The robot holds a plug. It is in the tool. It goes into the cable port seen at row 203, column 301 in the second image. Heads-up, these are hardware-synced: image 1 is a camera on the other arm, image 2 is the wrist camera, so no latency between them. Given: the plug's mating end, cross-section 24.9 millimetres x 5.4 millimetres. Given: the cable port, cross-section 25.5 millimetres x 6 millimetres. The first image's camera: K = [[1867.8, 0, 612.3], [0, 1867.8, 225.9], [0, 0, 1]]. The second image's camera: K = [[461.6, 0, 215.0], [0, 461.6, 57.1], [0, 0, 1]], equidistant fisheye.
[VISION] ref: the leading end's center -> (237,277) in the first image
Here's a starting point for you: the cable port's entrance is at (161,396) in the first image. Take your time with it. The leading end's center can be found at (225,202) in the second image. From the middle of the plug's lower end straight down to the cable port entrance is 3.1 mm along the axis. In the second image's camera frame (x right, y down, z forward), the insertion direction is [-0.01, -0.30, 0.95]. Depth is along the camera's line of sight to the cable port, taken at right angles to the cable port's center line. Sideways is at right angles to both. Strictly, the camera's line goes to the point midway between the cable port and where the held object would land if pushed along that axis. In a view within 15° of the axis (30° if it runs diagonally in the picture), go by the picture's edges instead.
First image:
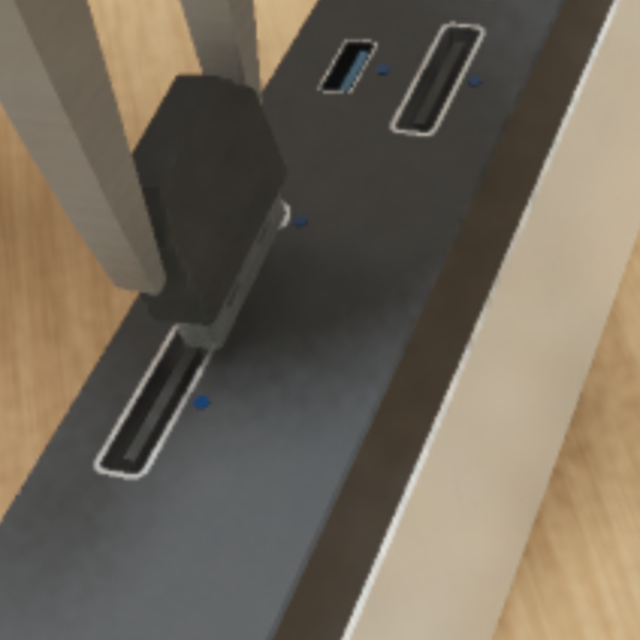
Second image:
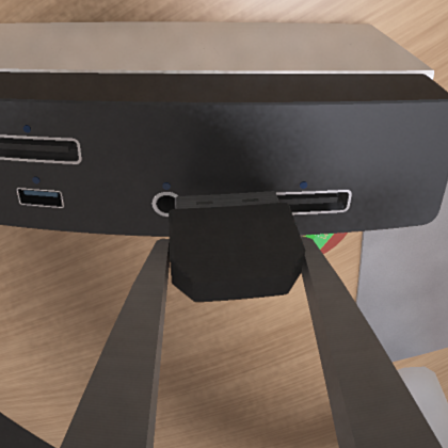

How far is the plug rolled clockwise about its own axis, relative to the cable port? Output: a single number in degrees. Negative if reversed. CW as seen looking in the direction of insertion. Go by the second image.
0.0

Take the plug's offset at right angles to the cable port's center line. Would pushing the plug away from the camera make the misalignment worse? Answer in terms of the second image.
No

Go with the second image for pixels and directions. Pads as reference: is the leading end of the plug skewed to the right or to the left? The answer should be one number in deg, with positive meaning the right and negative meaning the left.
-4.9

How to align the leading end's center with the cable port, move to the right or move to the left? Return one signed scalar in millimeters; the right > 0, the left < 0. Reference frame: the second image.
18.6

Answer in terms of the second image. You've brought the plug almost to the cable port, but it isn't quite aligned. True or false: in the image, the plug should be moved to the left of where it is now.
False

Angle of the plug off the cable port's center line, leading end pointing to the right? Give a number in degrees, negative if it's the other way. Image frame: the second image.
-3.9

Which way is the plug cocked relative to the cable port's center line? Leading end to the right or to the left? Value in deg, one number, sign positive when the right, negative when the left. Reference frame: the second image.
-3.9

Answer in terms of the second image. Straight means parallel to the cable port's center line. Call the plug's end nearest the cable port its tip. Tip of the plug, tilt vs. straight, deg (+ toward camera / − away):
5.2°
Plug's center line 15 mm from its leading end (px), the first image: (203,202)
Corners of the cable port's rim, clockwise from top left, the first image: (180,322), (221,329), (139,476), (96,468)
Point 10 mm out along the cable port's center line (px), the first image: (143,344)
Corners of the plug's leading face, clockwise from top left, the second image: (174,195), (276,190), (274,206), (175,212)
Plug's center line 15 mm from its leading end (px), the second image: (233,244)
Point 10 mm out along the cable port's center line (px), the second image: (308,226)
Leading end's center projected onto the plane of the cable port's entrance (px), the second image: (225,195)
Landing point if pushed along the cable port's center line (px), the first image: (242,292)
